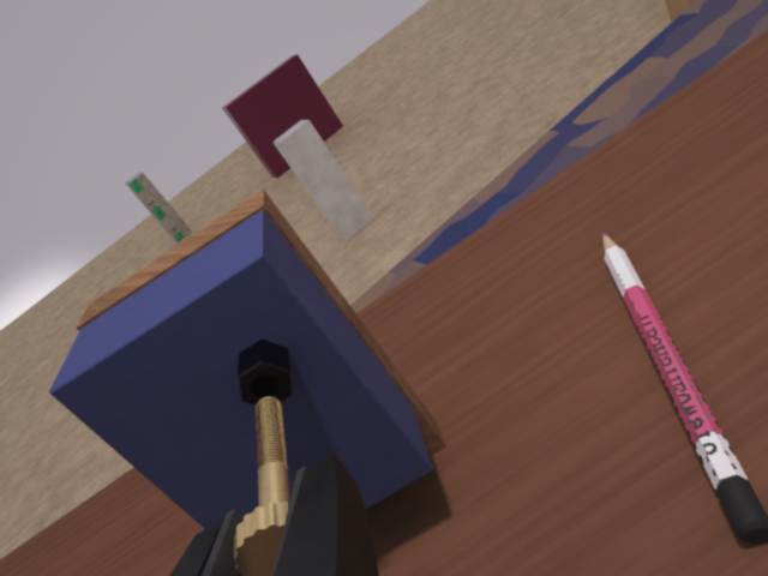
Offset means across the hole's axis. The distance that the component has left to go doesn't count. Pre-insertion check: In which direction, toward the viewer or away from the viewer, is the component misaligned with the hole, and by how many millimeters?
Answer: Away from the viewer, 0.9 mm
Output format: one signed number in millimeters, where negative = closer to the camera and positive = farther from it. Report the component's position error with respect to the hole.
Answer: 0.9
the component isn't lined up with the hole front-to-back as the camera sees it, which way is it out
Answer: back, away from the camera
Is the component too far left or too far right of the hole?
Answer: right
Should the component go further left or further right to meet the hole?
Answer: left
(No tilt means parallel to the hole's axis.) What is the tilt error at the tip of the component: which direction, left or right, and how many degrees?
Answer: Left, 2°
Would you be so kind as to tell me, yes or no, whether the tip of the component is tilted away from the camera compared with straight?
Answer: Yes
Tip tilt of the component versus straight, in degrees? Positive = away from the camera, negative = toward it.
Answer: +2°
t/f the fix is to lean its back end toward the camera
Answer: false
